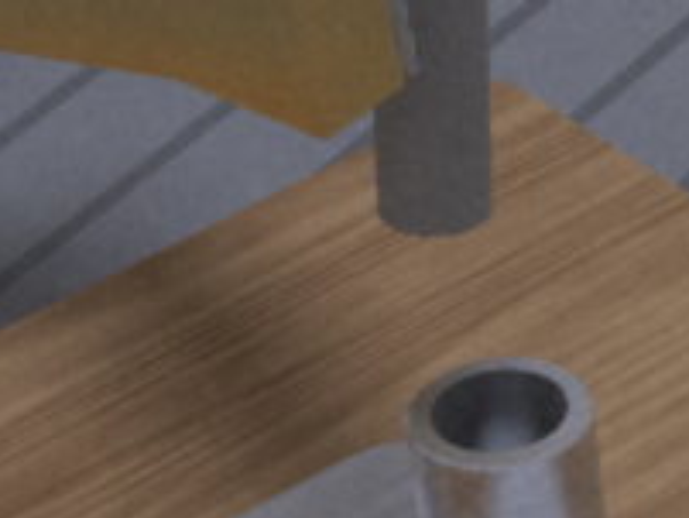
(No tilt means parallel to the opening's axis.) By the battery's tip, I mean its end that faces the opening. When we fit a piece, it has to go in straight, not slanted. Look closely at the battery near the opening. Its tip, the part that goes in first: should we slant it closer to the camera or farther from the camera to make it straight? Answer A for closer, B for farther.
B
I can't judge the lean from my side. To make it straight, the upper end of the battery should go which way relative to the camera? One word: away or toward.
toward
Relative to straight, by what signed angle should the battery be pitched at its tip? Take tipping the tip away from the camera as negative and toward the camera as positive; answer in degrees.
-5°
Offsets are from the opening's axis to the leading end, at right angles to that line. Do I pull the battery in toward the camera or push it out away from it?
Pull it in toward the camera, 6.2 mm.
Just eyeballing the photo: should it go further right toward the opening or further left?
It should go further right.
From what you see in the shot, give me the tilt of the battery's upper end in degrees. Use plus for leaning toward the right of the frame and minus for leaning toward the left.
5°
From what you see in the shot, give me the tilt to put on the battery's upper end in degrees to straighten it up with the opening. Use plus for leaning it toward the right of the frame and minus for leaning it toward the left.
-5°
